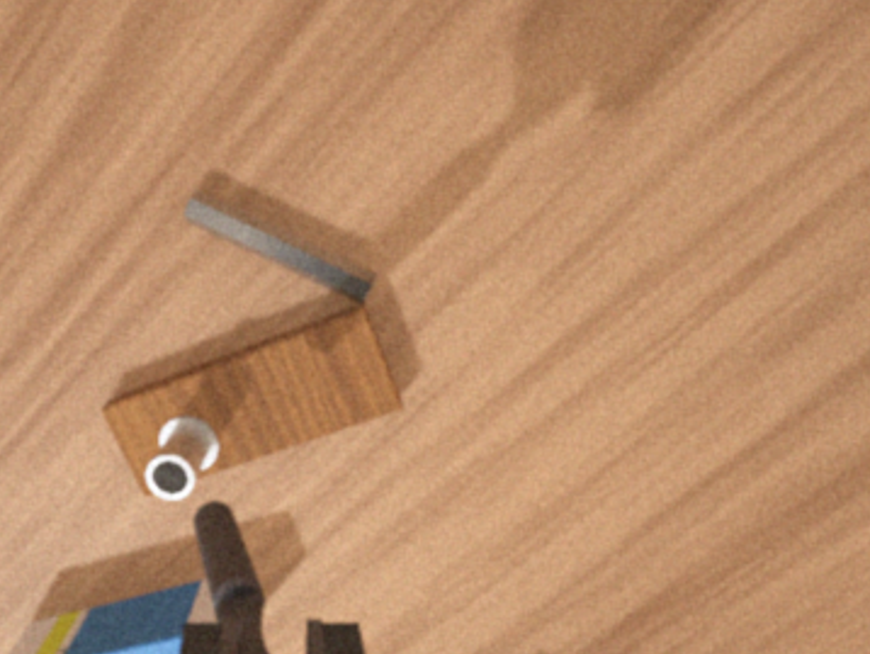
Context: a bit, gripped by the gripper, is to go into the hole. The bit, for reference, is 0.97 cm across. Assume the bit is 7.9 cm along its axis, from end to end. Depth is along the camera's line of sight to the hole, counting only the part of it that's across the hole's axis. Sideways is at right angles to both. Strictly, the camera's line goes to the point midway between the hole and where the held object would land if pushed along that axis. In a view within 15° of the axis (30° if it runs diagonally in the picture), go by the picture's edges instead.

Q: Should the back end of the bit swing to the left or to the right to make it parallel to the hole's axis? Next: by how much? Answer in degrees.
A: Left, 16°
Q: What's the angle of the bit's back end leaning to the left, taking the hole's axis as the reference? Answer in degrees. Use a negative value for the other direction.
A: -16
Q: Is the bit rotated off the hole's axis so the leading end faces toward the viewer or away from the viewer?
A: Away
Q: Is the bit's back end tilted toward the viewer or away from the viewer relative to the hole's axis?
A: Toward
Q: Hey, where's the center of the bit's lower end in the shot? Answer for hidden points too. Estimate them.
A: [213, 518]
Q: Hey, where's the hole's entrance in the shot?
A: [169, 477]
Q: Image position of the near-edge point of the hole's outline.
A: [177, 461]
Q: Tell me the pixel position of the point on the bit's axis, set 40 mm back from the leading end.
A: [244, 618]
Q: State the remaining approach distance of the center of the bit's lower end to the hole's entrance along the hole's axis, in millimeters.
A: 15.8 mm
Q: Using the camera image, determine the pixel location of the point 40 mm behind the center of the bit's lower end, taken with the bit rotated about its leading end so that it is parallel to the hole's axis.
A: [169, 634]
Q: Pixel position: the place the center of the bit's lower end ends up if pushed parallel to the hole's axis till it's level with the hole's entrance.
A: [225, 486]
